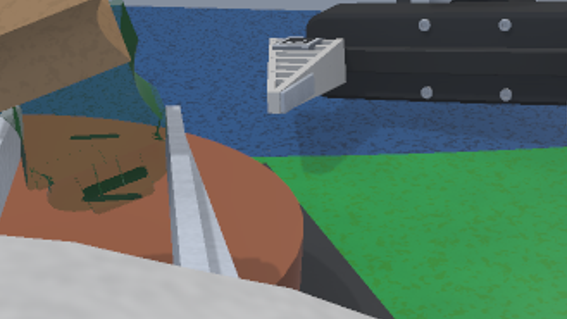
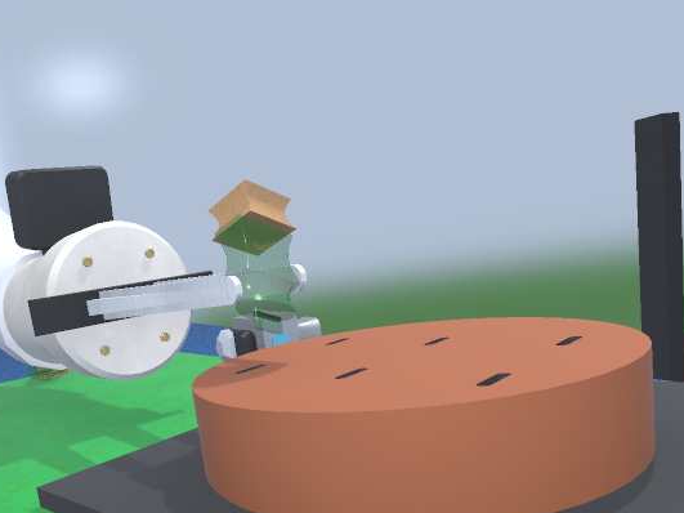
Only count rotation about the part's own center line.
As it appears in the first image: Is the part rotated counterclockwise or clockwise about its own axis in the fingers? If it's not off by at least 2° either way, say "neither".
counterclockwise
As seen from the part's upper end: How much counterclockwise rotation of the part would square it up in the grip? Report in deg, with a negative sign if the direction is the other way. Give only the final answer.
-13
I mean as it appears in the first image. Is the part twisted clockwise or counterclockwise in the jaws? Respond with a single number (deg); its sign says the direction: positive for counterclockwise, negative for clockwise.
13
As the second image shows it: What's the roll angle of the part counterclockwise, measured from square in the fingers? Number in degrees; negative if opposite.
-13
